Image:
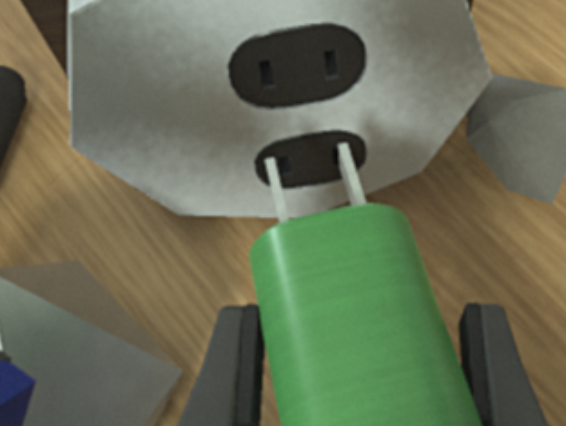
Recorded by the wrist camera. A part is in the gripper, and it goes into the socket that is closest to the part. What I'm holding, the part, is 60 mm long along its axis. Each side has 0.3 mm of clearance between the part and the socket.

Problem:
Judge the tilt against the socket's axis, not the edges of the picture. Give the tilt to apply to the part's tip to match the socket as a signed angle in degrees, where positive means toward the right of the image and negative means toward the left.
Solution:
+3°
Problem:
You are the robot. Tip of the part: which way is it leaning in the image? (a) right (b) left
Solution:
b
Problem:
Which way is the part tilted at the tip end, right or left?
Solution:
Left
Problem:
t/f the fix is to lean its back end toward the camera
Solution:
false
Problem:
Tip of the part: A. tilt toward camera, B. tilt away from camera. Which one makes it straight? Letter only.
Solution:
A
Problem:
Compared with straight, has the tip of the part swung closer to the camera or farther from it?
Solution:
farther
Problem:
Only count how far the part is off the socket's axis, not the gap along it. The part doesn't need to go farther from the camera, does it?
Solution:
Yes, it does.
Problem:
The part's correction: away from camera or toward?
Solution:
Away from the camera.
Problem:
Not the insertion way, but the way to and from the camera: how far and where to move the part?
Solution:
3.6 mm farther from the camera
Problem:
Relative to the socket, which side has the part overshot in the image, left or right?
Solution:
Left
